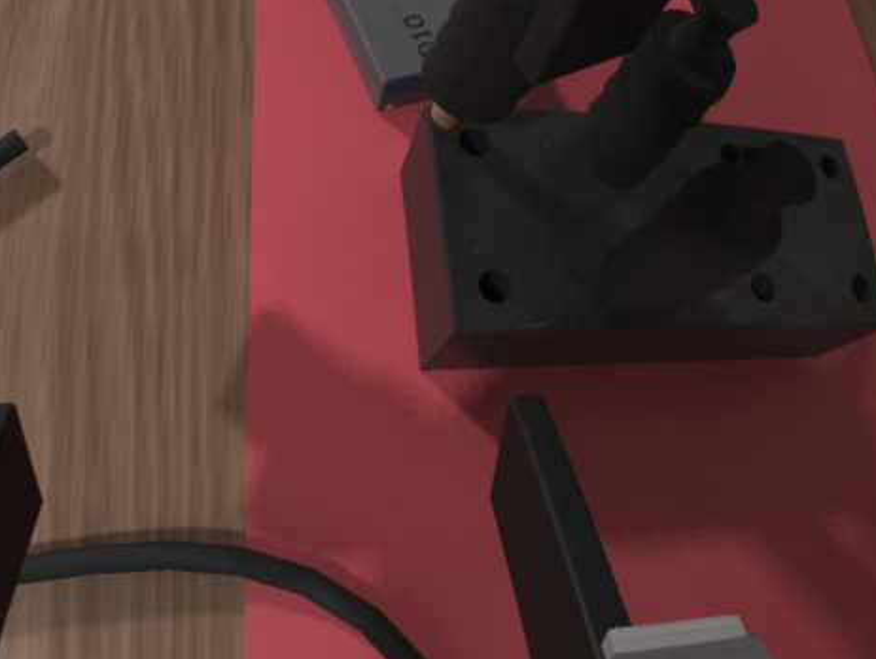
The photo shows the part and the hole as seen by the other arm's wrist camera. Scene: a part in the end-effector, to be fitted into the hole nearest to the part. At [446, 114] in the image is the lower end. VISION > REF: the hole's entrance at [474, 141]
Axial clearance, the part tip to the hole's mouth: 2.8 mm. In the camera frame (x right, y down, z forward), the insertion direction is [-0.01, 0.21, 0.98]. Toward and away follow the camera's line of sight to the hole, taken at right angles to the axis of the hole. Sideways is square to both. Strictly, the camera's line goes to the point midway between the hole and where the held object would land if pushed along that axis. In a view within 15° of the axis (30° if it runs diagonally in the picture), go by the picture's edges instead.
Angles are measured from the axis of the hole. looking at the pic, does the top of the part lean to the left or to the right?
right
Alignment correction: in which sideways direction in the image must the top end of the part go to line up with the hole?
Left
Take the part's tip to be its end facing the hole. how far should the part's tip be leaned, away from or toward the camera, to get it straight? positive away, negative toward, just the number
-3.6°
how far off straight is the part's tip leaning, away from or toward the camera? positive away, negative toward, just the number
+3.6°
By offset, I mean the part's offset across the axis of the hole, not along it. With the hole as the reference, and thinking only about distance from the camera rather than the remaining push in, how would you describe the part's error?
Further from the camera than the target
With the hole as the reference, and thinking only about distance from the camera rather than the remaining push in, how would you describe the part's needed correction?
Closer to the camera
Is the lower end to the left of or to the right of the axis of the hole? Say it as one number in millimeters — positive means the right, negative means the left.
-7.2
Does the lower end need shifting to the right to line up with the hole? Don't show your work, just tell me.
Yes
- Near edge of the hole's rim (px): [468, 154]
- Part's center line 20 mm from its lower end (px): [479, 66]
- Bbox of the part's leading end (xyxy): [430, 100, 462, 129]
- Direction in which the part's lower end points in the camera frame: [-0.08, 0.11, 0.99]
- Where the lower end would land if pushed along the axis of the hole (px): [443, 122]
